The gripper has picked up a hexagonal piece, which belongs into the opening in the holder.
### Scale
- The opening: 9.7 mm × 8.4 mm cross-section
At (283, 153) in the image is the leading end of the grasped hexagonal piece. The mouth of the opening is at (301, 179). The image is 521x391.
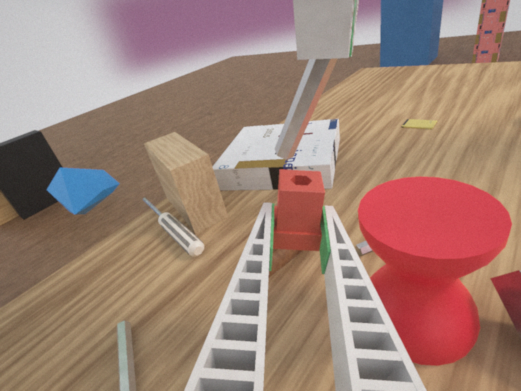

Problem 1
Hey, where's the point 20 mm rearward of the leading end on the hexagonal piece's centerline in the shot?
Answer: (299, 115)
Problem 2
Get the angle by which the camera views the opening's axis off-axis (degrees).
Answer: 59
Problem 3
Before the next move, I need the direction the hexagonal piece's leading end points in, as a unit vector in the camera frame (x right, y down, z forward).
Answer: [-0.28, 0.68, 0.68]
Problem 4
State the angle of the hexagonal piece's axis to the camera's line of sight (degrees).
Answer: 56
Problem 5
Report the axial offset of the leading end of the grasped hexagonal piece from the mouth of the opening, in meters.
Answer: 0.007
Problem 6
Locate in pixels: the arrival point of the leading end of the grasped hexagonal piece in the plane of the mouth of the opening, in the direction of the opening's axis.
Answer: (282, 167)
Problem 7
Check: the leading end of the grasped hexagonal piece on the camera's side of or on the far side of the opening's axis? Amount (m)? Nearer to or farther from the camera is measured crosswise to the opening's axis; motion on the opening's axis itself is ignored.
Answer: 0.009 m to the far side
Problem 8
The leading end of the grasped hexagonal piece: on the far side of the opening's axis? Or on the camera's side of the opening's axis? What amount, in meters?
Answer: 0.009 m to the far side
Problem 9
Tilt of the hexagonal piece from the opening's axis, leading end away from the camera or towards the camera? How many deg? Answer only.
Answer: 8 degrees away
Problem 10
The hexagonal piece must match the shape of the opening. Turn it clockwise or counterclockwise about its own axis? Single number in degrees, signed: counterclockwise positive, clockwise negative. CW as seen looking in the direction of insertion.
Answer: +13
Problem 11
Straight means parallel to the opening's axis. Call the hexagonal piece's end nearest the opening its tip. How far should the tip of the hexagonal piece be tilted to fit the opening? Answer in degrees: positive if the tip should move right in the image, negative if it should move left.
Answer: +16°
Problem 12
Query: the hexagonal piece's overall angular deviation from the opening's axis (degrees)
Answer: 18
